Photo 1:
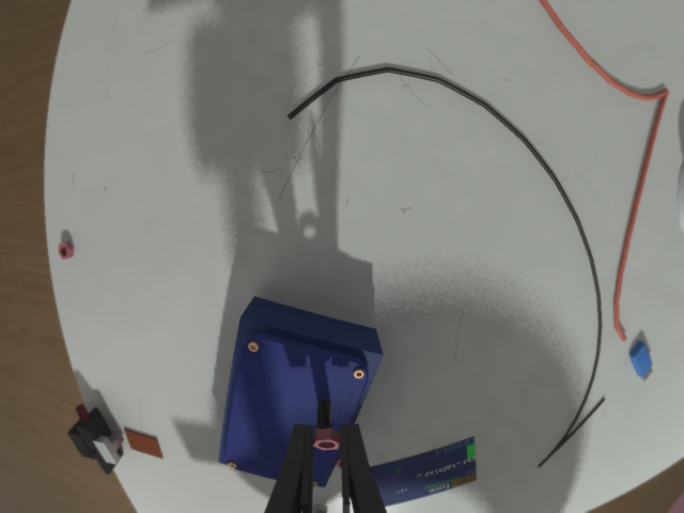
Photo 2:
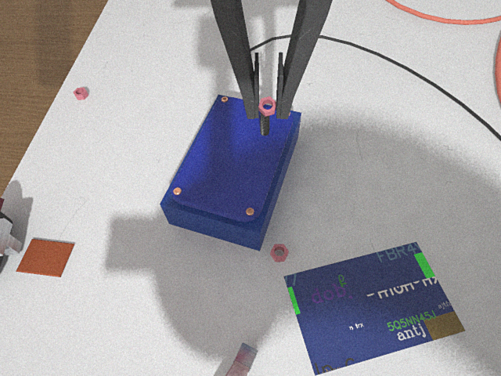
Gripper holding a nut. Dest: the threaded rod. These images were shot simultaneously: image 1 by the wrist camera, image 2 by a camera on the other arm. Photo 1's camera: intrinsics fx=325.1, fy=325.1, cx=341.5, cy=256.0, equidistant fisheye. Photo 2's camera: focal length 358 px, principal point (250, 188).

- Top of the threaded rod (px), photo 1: (323, 431)
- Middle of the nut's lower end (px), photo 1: (327, 433)
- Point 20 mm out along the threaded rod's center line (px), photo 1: (322, 469)
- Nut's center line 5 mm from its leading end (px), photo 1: (326, 444)
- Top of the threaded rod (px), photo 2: (265, 112)
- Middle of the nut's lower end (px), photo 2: (267, 108)
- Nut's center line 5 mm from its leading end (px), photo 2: (267, 104)
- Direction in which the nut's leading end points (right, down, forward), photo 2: [0.06, 0.22, 0.97]
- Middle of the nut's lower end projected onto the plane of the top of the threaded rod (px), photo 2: (267, 111)
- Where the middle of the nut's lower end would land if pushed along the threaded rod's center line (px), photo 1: (327, 429)

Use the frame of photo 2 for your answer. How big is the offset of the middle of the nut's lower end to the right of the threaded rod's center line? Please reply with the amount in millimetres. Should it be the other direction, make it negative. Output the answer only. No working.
1.4

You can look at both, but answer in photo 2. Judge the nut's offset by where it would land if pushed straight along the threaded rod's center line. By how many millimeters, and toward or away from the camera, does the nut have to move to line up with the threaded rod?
1.2 mm toward the camera.

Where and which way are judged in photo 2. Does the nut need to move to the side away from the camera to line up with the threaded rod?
No

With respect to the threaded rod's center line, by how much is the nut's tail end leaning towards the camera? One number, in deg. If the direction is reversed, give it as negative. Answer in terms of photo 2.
20

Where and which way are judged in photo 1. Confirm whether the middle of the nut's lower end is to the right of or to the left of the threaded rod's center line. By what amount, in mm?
Right, 1.4 mm

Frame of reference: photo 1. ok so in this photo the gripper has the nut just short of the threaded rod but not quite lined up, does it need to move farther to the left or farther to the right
farther to the left

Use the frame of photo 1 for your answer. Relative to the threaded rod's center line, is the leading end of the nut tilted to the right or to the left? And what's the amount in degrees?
Right, 1°

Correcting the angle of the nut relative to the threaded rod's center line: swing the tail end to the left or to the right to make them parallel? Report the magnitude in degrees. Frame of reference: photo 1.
Right, 1°
